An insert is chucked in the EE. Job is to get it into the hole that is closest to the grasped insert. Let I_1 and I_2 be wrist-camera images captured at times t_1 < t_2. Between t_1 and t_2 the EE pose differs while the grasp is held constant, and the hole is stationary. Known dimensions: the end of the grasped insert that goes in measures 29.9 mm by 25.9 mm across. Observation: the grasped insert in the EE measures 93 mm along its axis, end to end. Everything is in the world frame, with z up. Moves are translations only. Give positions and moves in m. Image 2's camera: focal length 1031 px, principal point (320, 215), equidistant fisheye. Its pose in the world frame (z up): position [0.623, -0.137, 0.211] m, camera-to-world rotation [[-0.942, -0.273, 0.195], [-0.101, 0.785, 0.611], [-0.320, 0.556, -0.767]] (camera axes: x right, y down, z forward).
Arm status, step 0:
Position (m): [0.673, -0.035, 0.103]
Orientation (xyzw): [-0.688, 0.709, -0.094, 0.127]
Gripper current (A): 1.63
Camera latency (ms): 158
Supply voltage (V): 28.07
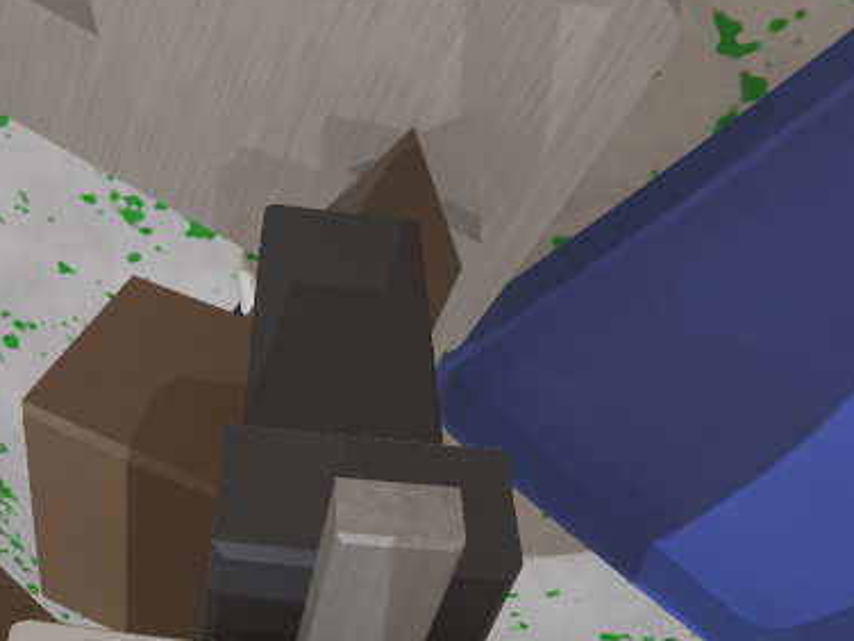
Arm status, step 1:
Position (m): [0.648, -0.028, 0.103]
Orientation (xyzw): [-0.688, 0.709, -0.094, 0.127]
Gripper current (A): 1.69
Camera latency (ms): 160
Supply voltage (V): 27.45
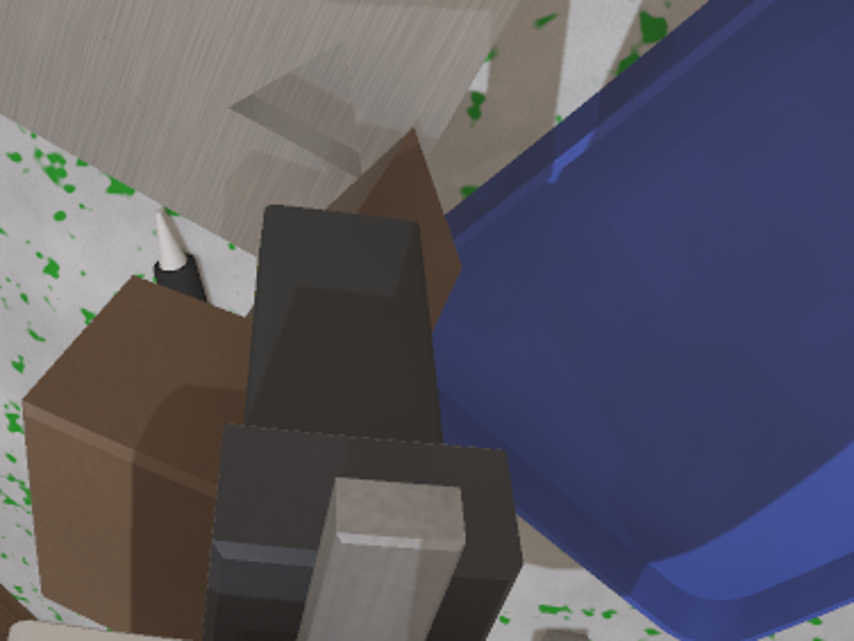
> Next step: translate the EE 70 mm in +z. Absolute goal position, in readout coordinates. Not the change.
[0.648, -0.028, 0.173]
